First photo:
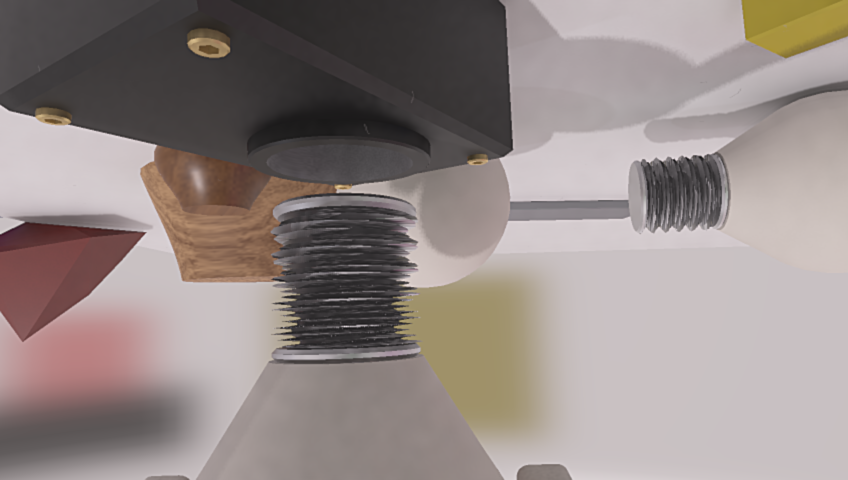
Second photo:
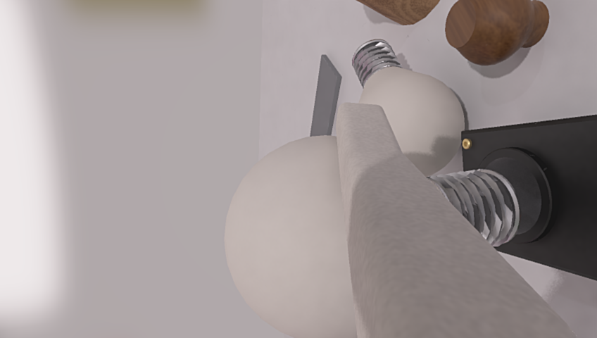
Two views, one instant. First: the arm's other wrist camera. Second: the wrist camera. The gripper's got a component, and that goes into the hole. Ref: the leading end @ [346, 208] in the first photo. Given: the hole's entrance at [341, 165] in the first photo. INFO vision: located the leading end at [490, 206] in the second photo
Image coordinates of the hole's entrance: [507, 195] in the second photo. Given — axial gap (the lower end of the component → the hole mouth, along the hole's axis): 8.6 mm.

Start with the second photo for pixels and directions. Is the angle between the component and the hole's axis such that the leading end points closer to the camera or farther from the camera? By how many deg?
farther, 2°
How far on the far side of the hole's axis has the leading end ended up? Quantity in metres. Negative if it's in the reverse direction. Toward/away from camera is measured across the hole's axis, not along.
-0.001
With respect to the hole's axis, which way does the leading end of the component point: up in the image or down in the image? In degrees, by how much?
up, 2°
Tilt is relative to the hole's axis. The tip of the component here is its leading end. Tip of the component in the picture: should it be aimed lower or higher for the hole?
lower
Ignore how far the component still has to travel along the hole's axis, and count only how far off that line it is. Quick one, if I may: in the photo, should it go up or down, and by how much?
Up, 3 mm
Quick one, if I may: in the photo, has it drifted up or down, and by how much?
Down, 3 mm
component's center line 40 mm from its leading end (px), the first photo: [348, 443]
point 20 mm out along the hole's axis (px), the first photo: [343, 273]
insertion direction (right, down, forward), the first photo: [-0.03, -0.99, 0.11]
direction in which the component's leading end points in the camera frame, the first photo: [-0.03, -0.99, 0.15]
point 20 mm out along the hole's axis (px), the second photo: [457, 202]
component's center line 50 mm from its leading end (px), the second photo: [354, 229]
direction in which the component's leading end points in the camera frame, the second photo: [0.95, -0.11, 0.28]
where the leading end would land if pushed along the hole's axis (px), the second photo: [511, 203]
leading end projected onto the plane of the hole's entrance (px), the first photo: [345, 161]
